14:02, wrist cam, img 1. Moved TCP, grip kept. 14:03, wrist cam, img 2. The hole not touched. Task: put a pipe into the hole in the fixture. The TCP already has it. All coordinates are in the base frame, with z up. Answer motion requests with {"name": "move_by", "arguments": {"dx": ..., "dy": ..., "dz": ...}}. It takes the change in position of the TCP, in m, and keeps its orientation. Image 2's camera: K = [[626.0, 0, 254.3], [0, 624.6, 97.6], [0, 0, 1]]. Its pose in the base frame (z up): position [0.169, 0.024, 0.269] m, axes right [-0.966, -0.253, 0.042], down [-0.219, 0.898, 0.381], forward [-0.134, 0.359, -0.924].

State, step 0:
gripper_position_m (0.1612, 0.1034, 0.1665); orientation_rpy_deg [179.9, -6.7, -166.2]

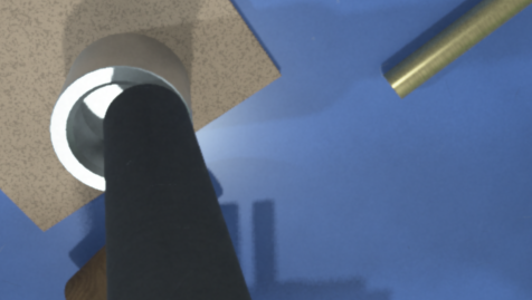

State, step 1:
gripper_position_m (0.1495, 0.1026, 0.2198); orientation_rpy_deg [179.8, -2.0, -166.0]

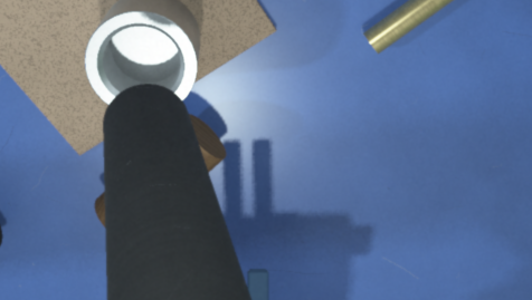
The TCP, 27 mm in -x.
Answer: {"name": "move_by", "arguments": {"dx": -0.0270, "dy": 0.0000, "dz": 0.0000}}

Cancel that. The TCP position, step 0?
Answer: (0.1612, 0.1034, 0.1665)
